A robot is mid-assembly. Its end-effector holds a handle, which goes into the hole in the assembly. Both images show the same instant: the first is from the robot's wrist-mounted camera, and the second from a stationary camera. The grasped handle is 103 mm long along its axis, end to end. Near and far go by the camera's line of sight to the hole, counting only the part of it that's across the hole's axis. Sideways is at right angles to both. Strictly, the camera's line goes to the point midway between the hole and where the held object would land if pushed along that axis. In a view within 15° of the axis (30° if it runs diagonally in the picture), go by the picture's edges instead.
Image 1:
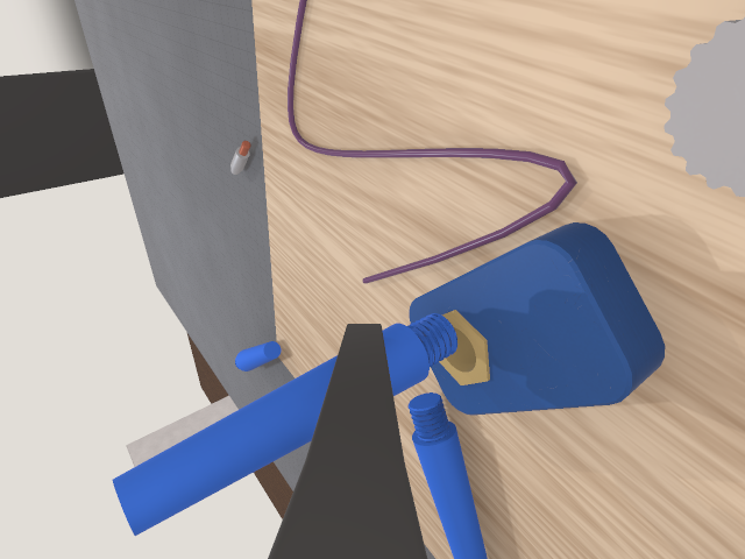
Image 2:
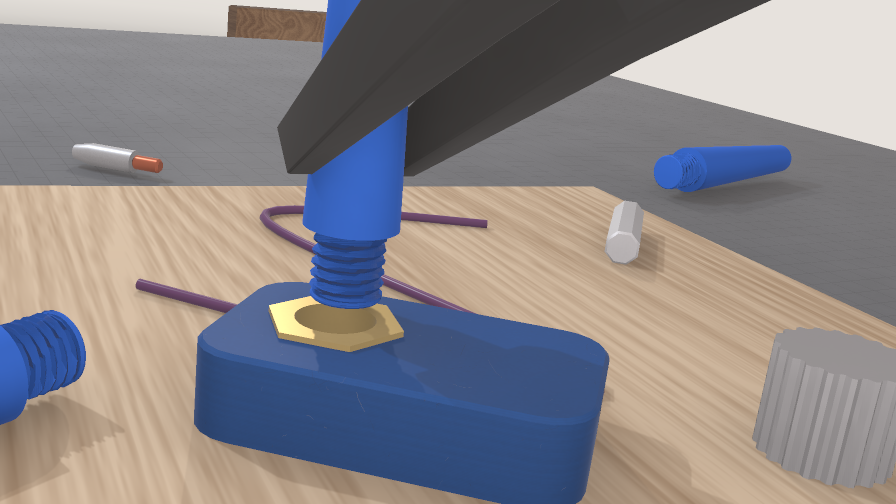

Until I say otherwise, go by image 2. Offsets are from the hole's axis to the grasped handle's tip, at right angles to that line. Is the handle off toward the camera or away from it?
away

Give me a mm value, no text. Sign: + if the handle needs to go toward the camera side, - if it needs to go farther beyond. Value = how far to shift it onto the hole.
7.1

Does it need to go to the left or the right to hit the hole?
left
